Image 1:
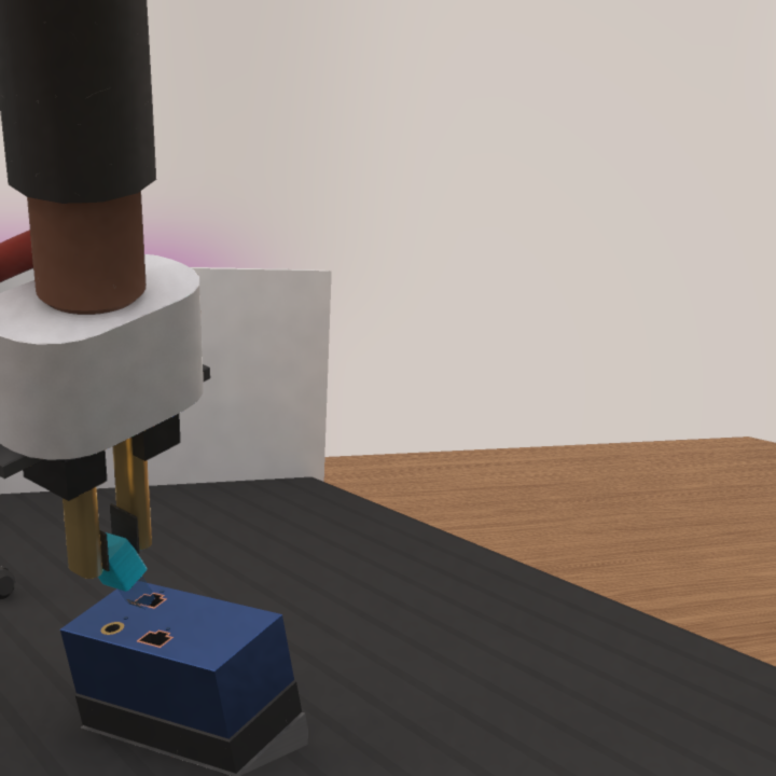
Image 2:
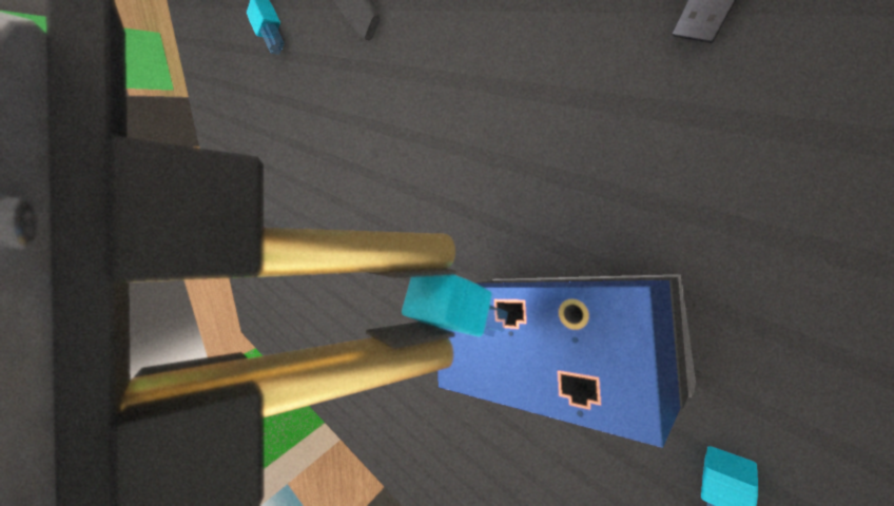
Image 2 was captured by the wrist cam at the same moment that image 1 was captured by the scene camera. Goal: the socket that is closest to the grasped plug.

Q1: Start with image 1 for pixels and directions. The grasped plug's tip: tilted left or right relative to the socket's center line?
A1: Right

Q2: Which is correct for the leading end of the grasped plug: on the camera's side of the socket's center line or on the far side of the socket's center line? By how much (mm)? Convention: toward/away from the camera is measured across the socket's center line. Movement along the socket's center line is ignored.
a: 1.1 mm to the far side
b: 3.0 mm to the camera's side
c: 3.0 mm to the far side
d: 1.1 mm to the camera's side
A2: c

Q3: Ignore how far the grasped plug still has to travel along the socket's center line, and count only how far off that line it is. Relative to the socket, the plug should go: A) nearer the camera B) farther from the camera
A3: A
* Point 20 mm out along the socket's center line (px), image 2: x=478, y=318
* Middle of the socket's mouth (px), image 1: x=154, y=639
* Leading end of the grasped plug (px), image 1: x=141, y=601

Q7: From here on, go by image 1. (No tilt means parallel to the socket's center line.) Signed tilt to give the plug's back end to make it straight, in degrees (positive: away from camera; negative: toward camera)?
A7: +11°

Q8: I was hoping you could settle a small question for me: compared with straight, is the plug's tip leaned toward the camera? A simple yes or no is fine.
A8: No
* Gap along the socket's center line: 17.6 mm
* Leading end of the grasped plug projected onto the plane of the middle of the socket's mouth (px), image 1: x=149, y=637
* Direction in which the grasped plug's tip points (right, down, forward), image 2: [0.61, 0.34, 0.72]
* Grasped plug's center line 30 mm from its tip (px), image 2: x=434, y=298
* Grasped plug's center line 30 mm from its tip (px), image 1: x=108, y=551
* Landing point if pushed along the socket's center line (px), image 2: x=517, y=312
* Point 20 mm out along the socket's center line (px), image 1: x=145, y=598

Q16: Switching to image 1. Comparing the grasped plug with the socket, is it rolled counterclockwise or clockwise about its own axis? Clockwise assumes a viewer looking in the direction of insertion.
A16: Clockwise

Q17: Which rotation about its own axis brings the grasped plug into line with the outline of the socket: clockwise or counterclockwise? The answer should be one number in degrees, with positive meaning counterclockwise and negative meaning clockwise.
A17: 6
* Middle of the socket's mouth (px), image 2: x=509, y=311
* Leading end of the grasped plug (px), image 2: x=491, y=319
